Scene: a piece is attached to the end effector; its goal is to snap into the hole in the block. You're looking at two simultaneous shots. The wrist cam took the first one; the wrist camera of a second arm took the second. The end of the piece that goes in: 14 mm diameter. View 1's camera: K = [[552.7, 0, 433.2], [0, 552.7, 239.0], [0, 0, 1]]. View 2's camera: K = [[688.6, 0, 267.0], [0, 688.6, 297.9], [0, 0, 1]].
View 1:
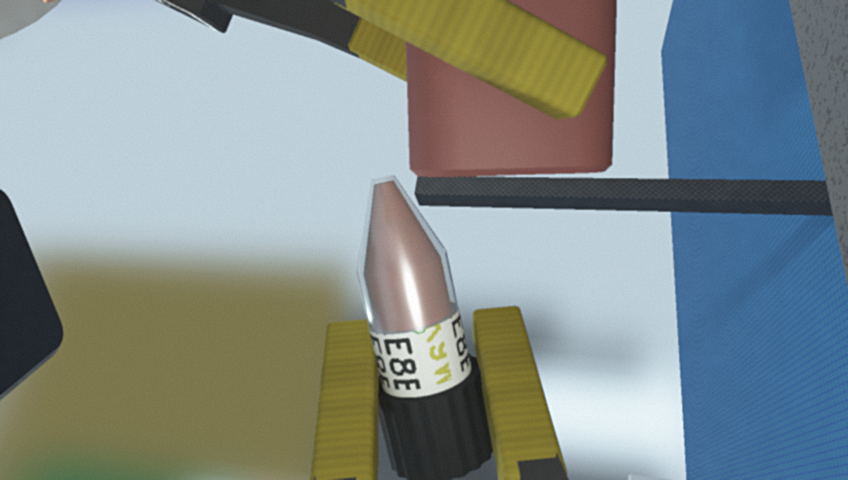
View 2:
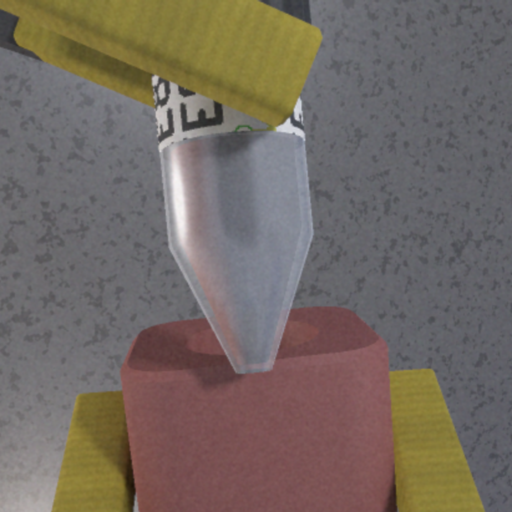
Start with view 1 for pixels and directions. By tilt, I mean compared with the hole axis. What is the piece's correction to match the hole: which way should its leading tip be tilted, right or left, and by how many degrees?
Right, 10 degrees
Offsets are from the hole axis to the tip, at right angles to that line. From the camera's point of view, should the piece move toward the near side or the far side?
Toward the far side.
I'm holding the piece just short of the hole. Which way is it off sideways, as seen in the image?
Left.
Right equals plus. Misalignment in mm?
-16 mm
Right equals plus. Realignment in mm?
16 mm
